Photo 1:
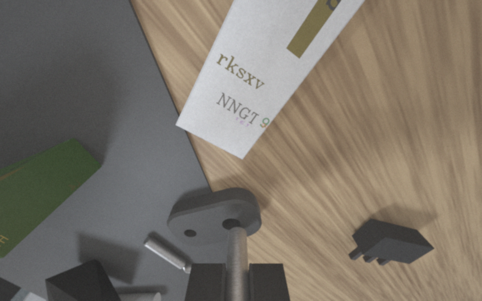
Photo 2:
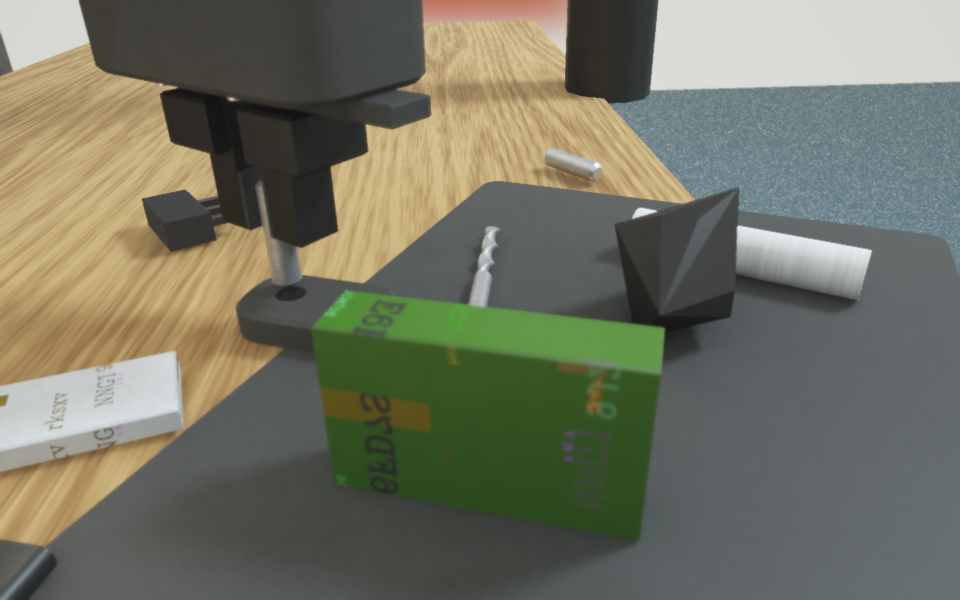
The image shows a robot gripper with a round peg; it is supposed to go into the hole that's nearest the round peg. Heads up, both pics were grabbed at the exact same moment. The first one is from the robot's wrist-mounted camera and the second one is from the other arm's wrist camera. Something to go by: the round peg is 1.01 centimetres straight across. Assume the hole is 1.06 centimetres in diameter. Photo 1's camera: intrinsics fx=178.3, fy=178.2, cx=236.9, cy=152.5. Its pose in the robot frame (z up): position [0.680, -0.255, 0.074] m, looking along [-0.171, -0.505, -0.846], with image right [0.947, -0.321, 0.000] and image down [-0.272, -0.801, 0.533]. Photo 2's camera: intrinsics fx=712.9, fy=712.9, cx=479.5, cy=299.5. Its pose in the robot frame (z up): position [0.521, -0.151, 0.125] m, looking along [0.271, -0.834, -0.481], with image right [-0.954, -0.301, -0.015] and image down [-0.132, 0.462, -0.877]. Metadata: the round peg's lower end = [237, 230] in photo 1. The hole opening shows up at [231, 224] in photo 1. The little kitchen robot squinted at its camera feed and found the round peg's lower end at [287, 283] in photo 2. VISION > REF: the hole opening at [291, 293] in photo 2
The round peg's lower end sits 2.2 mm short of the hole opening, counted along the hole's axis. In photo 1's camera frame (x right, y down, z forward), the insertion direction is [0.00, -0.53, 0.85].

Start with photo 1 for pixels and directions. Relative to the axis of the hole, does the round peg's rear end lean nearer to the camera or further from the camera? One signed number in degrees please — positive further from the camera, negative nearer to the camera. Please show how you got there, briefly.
If it were straight, the round peg would be seen about 56° from end-on
It's seen about 56° from end-on
Its rear end leans 56 - 56 = 0°
Answer: 0
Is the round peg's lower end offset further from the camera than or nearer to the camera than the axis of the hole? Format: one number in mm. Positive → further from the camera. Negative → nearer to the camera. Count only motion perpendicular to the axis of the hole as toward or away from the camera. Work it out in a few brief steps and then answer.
Photo 1: tip at [237, 230], hole at [231, 224]
Photo 2: tip at [287, 283], hole at [291, 293]
Let g be the gap along the axis, d the offset away from photo 1's camera, and s the offset to the right in photo 1
s ≈ 3.4 mm
In photo 1 it looks 2.8 mm out along the axis: 0.81 g + 0.59 d - 0.01 s = 2.8
In photo 2 it looks -0.5 mm across the axis (right is positive): 0.81 d - 0.58 s = -0.5
Solving: g = 2.2 mm, d = 1.8 mm
Answer: 1.8
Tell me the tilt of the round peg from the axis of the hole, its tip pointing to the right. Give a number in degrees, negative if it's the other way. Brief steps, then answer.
Tip at [237, 230]
30 mm back along its center line: [237, 295]
If it were straight, that would be at [237, 295]
The difference has a component of 0.0 px to the left
At about 2.42 px/mm, that's 0.0 / 2.42 = 0.0 mm
Its rear end leans asin(0.0 / 30) = 0° that way
Answer: 0
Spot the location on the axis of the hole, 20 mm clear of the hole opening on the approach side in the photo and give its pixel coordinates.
[230, 261]
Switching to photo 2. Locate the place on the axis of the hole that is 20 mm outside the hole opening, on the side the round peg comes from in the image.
[282, 240]
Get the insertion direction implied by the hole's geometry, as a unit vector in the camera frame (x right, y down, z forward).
[0.02, 0.88, 0.48]
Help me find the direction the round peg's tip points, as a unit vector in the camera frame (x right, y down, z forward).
[0.02, 0.88, 0.48]
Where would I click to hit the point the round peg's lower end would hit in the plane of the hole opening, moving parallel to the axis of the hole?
[288, 288]
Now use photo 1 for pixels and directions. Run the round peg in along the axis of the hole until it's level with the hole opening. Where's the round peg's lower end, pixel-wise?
[237, 226]
